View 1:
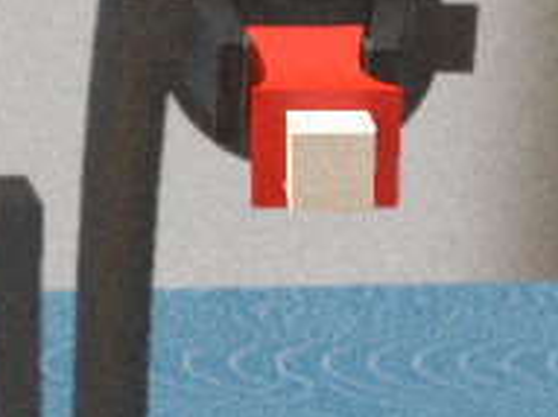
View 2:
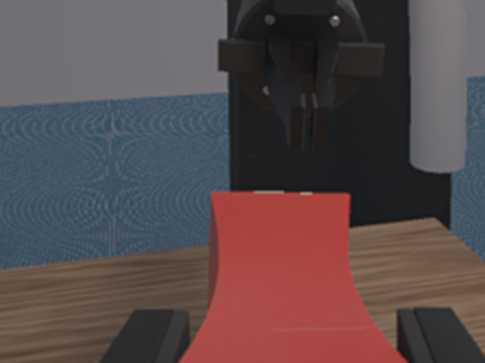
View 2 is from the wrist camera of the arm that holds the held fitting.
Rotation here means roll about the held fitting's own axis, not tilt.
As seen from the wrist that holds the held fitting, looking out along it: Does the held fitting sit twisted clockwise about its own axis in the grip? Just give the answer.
Yes

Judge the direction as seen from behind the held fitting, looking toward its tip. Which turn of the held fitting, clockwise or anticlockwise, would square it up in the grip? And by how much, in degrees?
Anticlockwise, 2°

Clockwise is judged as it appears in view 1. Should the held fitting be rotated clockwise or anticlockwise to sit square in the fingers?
Clockwise
